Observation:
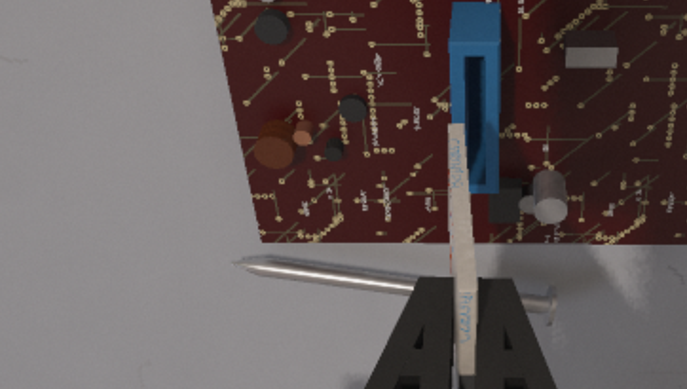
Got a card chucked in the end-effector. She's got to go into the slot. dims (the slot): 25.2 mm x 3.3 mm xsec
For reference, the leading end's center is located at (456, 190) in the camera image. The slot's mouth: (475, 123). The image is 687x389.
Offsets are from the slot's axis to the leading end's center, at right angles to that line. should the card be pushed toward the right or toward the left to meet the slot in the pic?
toward the right
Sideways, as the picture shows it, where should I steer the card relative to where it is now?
Further right
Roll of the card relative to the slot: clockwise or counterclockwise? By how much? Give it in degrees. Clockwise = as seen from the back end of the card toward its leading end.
Clockwise, 1 degree
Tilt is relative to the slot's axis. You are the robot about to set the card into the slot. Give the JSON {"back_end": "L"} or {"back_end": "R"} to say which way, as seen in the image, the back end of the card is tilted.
{"back_end": "R"}
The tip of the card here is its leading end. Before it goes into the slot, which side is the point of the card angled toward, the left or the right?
It's angled toward the left.
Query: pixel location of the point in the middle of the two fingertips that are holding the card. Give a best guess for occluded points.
(466, 294)
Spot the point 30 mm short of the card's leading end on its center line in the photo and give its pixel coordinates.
(466, 350)
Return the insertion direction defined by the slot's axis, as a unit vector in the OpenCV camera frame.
[0.00, -0.59, 0.81]
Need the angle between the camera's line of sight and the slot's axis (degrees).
34 degrees
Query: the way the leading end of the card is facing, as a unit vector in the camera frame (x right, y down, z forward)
[-0.09, -0.59, 0.80]
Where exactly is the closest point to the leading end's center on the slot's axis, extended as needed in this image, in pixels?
(472, 190)
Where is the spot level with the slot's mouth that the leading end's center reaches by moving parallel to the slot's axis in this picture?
(460, 124)
